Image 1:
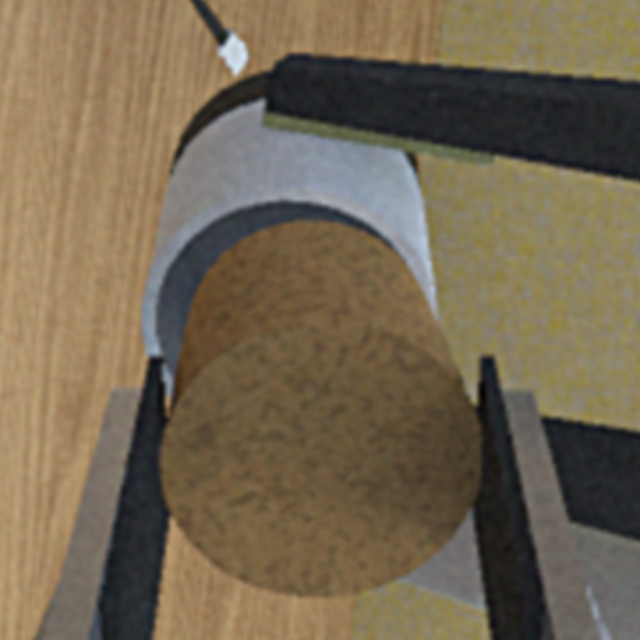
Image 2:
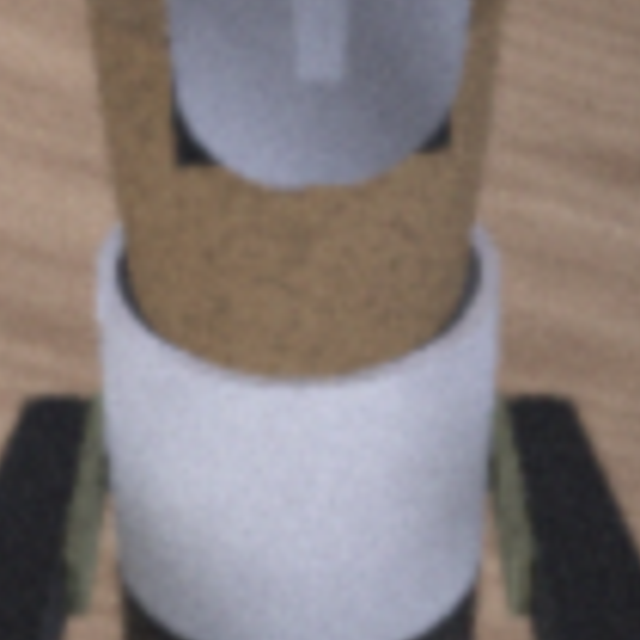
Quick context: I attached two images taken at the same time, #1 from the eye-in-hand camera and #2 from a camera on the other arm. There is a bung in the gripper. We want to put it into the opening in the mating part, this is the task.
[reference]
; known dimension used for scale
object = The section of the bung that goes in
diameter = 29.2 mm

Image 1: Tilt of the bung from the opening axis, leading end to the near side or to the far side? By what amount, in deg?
Near side, 1 deg

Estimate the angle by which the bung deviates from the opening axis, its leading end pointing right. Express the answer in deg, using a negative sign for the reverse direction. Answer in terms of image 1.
-3
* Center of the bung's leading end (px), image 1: (308,330)
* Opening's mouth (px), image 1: (289,324)
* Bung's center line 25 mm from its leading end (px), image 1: (321,450)
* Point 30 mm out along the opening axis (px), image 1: (284,467)
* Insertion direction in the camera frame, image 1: [0.00, -0.42, 0.91]
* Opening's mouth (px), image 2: (298,265)
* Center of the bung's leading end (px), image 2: (298,271)
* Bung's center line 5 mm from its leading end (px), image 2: (297,219)
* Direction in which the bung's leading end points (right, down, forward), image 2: [0.01, 0.85, 0.52]
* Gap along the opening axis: 0.9 mm
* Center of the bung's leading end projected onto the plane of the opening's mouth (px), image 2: (298,280)
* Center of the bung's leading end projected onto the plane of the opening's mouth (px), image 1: (308,326)
